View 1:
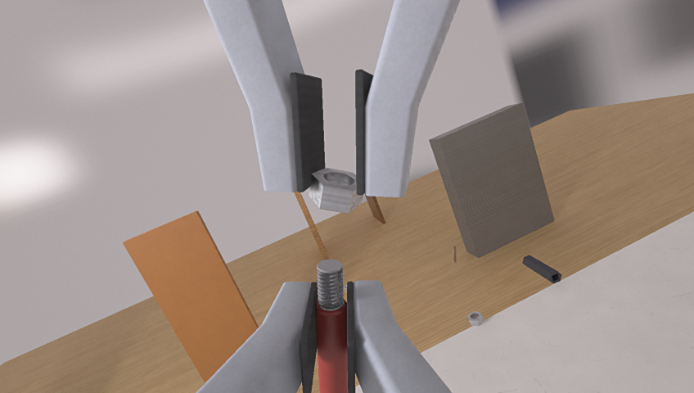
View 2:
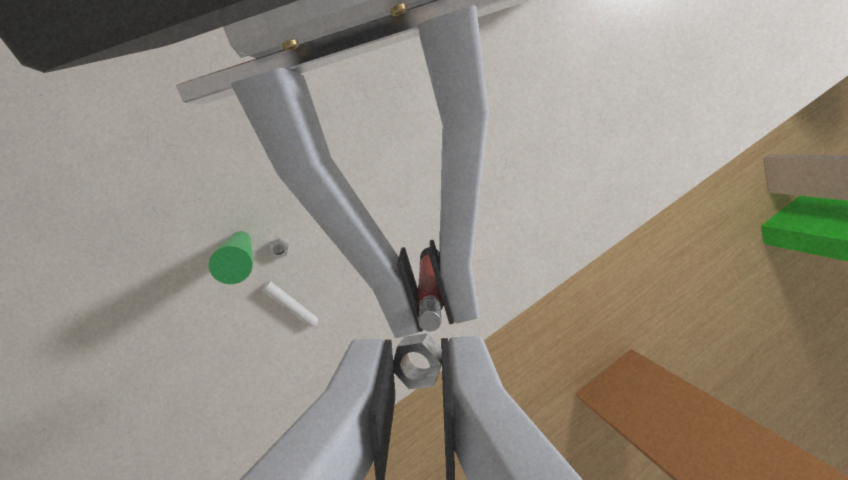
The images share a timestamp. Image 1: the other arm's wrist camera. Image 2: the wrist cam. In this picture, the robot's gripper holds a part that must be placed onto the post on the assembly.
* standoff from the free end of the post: 20 mm
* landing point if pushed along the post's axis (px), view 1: [336, 266]

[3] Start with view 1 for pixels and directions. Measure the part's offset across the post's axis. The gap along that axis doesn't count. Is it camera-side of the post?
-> Yes.

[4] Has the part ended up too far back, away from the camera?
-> No
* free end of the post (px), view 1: [329, 264]
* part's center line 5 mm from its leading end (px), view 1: [337, 184]
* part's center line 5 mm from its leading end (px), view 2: [417, 363]
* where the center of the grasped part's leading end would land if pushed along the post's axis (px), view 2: [423, 321]

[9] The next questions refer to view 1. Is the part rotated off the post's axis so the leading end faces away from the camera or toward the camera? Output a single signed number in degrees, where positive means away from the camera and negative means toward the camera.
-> 10.3

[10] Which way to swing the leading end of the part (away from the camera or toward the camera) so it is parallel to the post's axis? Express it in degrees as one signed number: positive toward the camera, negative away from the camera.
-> 10.3
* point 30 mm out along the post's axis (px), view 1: [325, 165]
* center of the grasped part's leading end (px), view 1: [334, 200]
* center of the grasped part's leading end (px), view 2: [421, 355]
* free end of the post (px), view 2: [429, 321]

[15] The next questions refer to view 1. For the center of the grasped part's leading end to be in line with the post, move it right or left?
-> left

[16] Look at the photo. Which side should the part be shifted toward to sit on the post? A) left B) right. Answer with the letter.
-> A

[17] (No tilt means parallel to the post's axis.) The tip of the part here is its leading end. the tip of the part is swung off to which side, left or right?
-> left

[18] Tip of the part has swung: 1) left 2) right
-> 1

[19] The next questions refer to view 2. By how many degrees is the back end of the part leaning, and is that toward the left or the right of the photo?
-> 14.0°, toward the left.

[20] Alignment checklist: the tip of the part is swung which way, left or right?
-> right
